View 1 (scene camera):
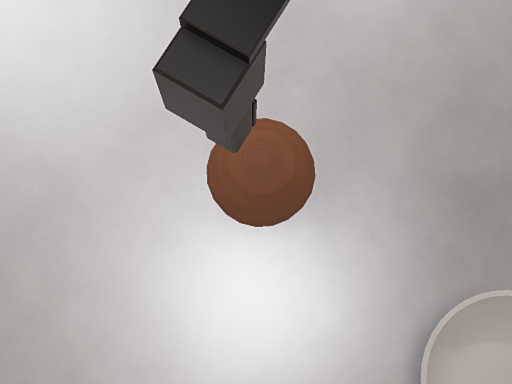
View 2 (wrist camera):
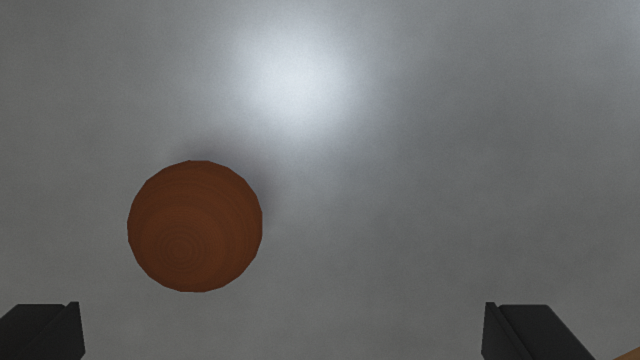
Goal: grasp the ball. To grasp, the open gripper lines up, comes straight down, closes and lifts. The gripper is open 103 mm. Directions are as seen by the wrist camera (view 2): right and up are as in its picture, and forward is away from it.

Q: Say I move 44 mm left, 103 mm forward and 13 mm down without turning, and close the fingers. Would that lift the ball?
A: No
